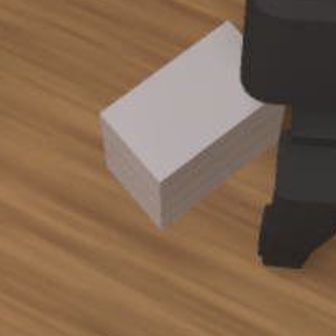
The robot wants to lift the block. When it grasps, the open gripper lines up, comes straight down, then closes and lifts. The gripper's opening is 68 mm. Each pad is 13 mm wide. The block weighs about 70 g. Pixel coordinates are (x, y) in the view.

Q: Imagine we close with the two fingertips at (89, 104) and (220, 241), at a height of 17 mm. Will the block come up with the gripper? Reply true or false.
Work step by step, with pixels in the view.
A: Way in: clear.
The fingers overlap it by 29 mm from their tips.
Width at the pads: 30 mm
Once gripped, the pads press on it head-on.
Weight: about 70 g
Center of mass: (193, 127), 20 mm horizontally from the middle of where it's gripped
The pads can hold that.
Answer: true
